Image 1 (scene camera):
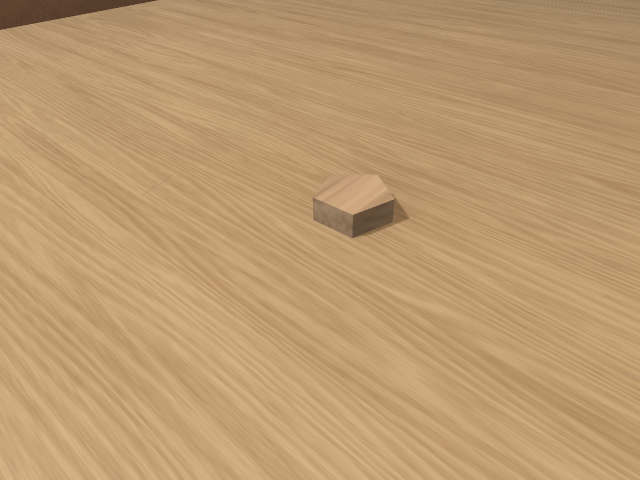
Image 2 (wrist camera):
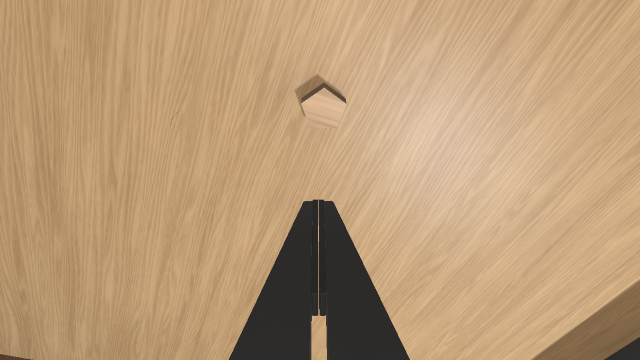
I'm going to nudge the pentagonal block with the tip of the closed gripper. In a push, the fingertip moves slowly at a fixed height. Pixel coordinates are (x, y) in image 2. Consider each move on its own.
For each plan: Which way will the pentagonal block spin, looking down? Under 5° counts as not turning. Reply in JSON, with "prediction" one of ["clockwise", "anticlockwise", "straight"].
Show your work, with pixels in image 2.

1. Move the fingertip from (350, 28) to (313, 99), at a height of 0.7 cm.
Center of mass: (323, 107)
Looking along the push, its line passes 1.1 cm right of the center of mass.
Pushing on the right turns it counterclockwise.
Answer: {"prediction": "anticlockwise"}

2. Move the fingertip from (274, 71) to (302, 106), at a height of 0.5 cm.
Center of mass: (323, 107)
Looking along the push, its line passes 1.4 cm right of the center of mass.
Pushing on the right turns it counterclockwise.
Answer: {"prediction": "anticlockwise"}
